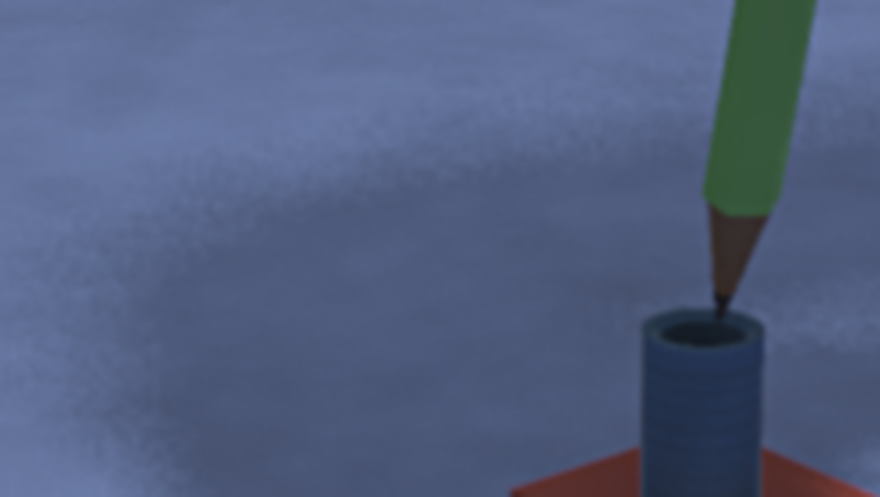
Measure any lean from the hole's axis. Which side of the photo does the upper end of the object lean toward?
The right.

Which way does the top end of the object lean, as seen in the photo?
Right

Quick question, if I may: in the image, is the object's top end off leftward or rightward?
It is off 7° rightward.

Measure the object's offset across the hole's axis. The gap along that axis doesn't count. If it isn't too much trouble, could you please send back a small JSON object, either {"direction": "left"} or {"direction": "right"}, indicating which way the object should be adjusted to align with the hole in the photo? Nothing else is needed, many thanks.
{"direction": "left"}

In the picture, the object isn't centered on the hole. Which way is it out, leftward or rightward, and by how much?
Rightward, 2.2 mm

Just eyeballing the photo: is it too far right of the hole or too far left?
It's too far right.

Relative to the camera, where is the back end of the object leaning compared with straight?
Toward the camera

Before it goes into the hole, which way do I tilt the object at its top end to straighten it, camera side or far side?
Far side

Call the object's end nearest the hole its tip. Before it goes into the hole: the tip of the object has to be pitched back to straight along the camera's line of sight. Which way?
Toward the lens

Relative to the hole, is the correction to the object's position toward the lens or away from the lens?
Away from the lens

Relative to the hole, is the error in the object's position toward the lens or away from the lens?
Toward the lens
